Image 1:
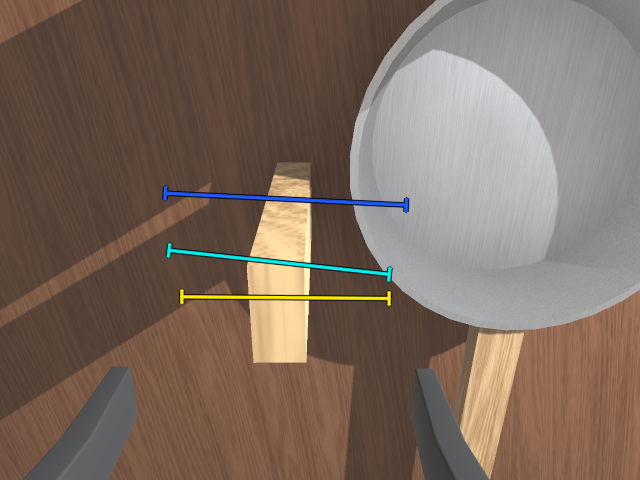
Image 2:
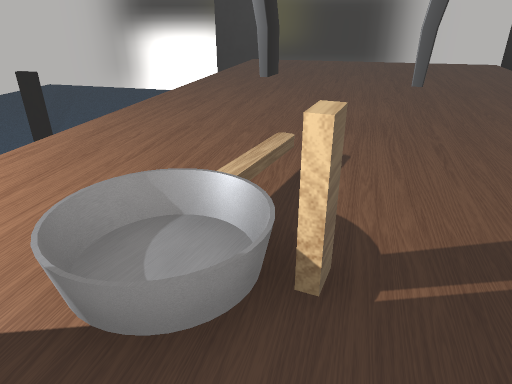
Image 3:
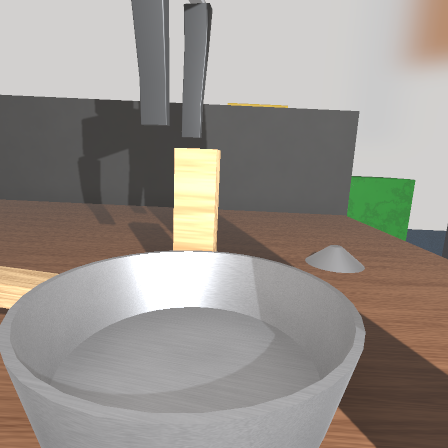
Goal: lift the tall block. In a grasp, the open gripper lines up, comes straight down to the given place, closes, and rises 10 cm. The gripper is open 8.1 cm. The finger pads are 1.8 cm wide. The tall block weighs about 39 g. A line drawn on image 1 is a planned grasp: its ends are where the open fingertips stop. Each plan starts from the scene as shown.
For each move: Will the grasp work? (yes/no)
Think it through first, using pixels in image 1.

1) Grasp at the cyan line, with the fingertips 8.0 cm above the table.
Open fingertips: (169, 250) and (389, 274)
Way in: clear.
The fingers overlap it by 3.8 cm from their tips.
Width at the pads: 1.8 cm
Once gripped, the pads press on it head-on.
Weight: about 39 g
Center of mass: (288, 239), 0.0 cm horizontally from the middle of where it's gripped
The pads can hold that.
Answer: yes

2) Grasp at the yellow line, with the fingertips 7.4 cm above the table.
Open fingertips: (181, 296) and (389, 298)
Way in: clear.
The fingers overlap it by 4.5 cm from their tips.
Width at the pads: 1.6 cm
Once gripped, the pads press on it head-on.
Weight: about 39 g
Center of mass: (288, 239), 1.5 cm horizontally from the middle of where it's gripped
The pads can hold that.
Answer: yes
